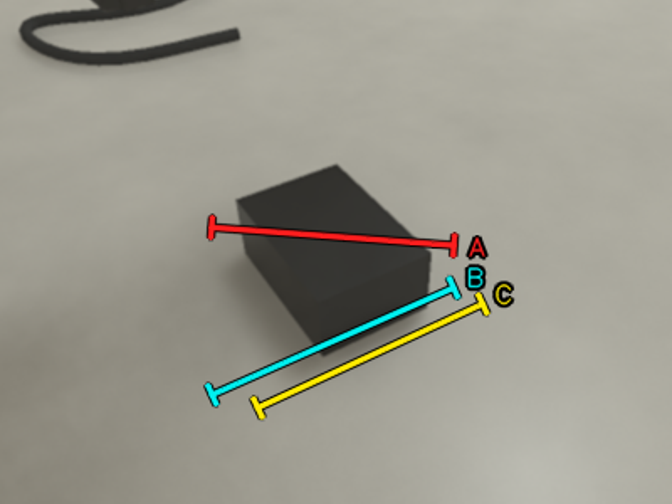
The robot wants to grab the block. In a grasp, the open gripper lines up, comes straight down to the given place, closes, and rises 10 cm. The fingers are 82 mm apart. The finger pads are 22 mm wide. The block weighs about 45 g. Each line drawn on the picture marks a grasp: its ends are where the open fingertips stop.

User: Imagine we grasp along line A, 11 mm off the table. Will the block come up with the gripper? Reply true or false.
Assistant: true
